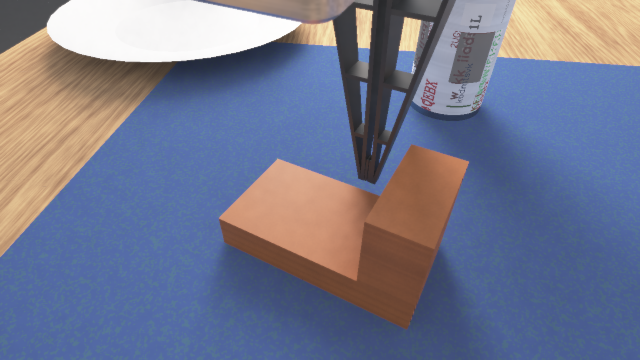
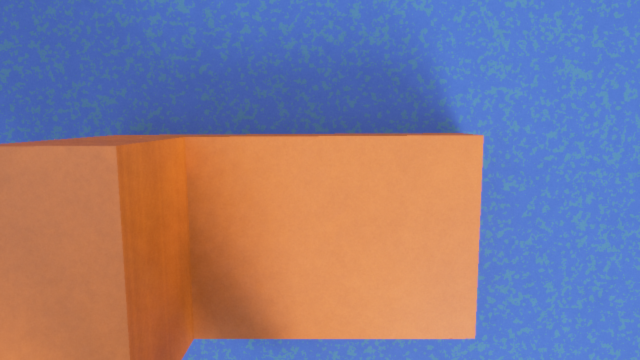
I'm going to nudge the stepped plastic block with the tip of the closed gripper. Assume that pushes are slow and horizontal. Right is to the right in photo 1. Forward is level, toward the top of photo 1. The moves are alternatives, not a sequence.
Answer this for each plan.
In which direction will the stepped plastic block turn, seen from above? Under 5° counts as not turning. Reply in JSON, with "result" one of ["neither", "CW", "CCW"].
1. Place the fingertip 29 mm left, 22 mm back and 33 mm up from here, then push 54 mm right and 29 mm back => {"result": "CW"}
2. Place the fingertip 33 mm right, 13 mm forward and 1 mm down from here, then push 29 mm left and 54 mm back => {"result": "CW"}
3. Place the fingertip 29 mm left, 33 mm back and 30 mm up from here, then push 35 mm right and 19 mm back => {"result": "neither"}
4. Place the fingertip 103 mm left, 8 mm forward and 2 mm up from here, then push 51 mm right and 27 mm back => {"result": "neither"}
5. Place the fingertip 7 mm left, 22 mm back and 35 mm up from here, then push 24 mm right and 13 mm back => {"result": "CW"}
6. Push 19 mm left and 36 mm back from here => {"result": "CCW"}
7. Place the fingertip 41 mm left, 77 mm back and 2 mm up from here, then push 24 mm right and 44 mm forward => {"result": "CW"}
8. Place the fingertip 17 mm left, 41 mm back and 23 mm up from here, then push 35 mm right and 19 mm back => {"result": "neither"}
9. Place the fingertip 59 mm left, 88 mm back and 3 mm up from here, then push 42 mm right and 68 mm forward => {"result": "CW"}
